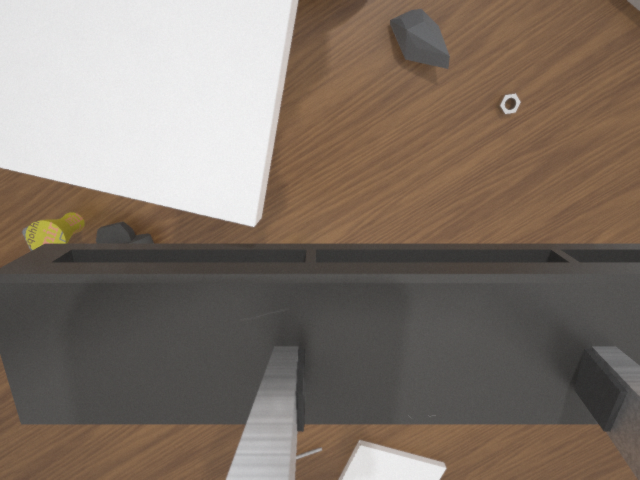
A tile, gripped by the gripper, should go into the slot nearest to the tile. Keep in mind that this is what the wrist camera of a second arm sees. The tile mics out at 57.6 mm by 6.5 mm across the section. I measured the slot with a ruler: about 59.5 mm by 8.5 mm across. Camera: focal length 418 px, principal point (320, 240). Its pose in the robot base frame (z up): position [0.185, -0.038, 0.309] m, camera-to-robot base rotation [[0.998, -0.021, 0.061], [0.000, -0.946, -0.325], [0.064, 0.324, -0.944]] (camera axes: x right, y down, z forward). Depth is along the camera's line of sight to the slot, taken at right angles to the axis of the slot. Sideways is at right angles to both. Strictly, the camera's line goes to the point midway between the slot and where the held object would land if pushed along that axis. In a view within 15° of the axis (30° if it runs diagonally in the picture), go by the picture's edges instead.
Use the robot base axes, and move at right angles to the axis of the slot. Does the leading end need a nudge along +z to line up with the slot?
No

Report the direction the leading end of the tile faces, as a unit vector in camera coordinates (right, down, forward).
[-0.21, 0.92, 0.34]

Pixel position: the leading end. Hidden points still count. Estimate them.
(132, 193)

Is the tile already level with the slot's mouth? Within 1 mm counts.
No

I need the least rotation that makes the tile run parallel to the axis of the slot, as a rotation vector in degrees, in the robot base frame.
[-2, 0, 12]

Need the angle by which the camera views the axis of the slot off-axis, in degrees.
69.7 degrees

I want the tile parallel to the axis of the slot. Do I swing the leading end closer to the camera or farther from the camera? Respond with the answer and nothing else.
Closer

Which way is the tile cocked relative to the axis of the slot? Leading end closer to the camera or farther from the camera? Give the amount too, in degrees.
Farther, 5.6 degrees

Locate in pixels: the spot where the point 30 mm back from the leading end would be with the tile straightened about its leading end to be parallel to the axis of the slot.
(110, 46)

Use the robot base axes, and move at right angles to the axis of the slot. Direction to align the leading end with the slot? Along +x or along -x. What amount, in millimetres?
+x, 8.8 mm

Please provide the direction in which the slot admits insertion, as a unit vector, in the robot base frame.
[0.00, -1.00, -0.01]

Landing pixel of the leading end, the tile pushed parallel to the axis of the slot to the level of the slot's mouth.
(142, 261)

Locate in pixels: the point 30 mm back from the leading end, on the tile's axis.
(140, 49)

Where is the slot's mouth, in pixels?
(183, 255)

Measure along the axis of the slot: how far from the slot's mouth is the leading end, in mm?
16.2 mm

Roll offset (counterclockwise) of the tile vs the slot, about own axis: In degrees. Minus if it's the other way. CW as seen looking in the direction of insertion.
-5.7

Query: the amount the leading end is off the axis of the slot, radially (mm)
9.3 mm
